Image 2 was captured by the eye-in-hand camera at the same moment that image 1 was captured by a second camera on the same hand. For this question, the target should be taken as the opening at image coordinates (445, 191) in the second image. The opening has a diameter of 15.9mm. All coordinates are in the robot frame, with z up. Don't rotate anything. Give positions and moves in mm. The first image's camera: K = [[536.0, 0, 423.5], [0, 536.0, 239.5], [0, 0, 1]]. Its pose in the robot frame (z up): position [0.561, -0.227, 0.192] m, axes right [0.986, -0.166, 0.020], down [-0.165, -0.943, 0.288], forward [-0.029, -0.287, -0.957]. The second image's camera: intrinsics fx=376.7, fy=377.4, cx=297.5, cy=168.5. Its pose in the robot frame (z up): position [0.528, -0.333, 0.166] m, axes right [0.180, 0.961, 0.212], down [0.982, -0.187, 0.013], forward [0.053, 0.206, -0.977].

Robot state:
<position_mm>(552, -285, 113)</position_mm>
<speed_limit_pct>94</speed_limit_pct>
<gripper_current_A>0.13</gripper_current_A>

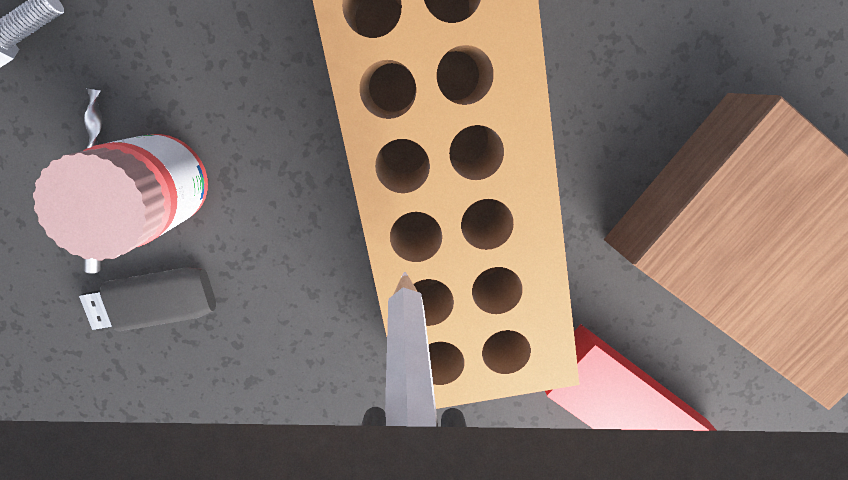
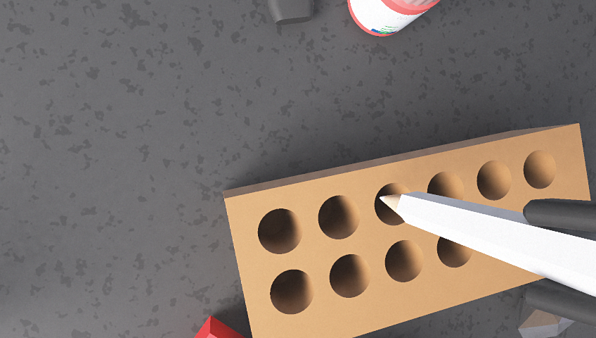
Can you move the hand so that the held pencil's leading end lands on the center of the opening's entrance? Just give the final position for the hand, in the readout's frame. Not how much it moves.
(557, -255, 105)
